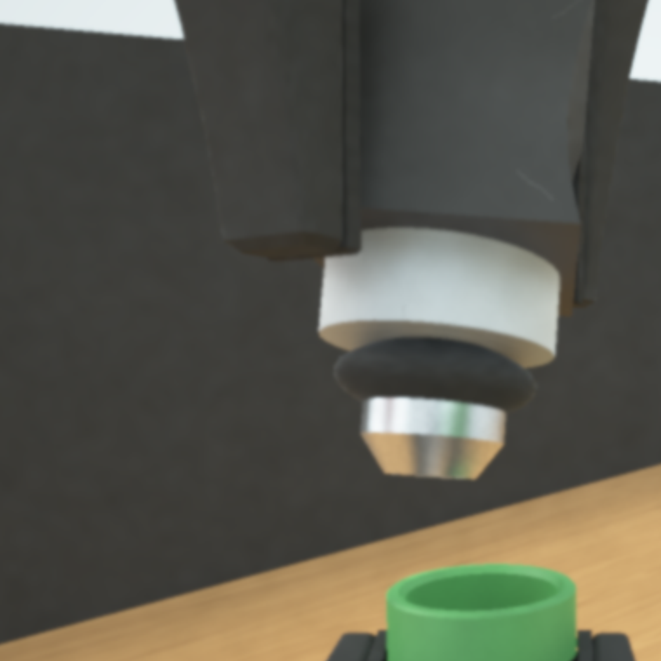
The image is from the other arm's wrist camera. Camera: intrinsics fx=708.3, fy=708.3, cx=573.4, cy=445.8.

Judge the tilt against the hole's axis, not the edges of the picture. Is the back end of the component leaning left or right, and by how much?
Right, 6°

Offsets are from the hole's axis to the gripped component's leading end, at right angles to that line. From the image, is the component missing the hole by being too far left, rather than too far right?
Yes

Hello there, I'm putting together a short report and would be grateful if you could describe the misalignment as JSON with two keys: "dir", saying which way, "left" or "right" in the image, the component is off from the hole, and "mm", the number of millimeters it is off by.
{"dir": "left", "mm": 6.9}

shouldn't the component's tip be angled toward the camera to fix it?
no

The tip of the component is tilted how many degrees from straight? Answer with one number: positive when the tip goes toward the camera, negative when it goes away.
+7°

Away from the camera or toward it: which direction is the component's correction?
Away from the camera.

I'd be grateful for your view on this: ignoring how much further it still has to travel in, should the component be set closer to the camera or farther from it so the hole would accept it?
farther
